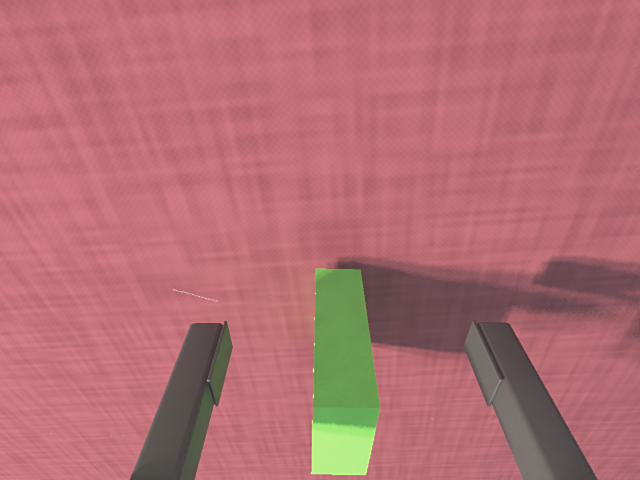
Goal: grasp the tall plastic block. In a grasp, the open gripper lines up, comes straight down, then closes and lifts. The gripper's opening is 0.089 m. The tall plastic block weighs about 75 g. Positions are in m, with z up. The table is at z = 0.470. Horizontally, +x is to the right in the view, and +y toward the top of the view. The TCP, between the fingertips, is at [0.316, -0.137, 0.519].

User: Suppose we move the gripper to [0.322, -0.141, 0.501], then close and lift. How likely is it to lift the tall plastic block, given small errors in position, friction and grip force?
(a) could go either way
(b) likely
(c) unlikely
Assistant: c
